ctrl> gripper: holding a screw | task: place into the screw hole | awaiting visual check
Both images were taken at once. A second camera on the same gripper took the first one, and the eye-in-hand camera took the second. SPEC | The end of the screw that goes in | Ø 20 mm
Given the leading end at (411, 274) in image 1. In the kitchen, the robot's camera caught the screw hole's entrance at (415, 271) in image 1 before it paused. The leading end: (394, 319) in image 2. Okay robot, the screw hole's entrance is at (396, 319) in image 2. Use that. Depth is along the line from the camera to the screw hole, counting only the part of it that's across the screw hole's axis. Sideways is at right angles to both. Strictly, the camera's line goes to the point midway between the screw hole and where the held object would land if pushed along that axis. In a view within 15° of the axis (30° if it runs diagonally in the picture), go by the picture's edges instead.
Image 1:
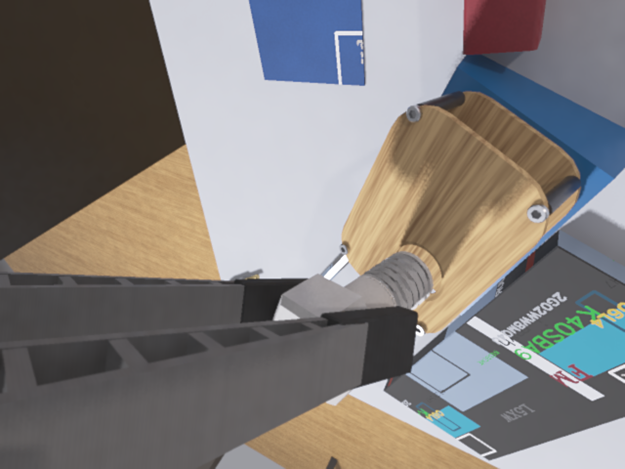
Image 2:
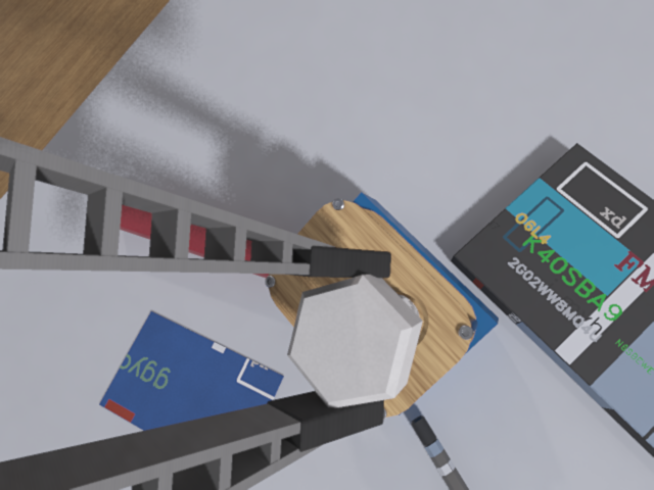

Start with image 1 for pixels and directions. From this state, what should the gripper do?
It's lined up and straight, so push it straight in.
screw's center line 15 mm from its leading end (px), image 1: (384, 294)
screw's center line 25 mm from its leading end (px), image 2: (374, 329)
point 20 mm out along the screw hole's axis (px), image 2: (381, 325)
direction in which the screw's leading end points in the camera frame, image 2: [0.37, 0.06, 0.93]
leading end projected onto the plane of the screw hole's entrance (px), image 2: (396, 319)
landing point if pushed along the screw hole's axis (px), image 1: (415, 271)
